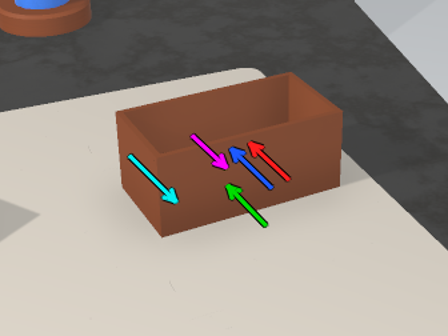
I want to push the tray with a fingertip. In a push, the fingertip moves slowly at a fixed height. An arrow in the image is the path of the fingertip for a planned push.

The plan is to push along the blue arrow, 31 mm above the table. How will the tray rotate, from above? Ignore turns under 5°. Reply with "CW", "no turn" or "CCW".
no turn
